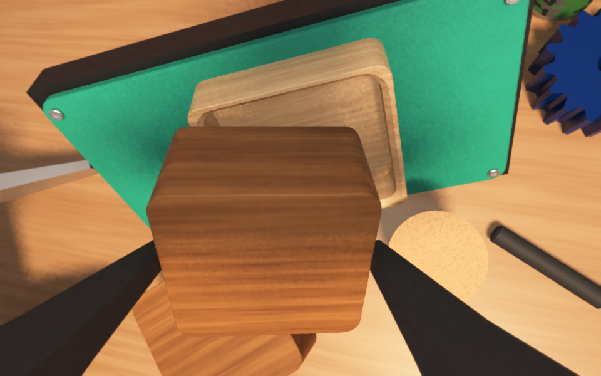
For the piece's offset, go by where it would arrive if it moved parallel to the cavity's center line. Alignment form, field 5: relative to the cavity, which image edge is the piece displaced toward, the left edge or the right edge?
Left edge
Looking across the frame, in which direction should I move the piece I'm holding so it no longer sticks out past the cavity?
To the right.
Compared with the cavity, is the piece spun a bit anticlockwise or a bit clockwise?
clockwise
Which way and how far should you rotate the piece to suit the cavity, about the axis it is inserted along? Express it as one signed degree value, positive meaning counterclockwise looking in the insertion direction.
+17.3°
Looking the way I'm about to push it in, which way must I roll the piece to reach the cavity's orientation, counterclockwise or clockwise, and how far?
Counterclockwise, 17.3°.
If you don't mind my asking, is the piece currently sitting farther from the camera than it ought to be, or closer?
farther
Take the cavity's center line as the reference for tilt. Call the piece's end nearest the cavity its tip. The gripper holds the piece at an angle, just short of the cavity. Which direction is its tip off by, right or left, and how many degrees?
Left, 2.0 degrees
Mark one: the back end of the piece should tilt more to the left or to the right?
left
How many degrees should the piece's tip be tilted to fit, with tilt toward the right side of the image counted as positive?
2.0°
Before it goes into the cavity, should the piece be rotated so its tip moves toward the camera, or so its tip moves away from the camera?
It should be rotated so its tip moves toward the camera.
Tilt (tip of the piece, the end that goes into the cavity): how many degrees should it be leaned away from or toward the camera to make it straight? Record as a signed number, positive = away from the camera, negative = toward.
-10.5°
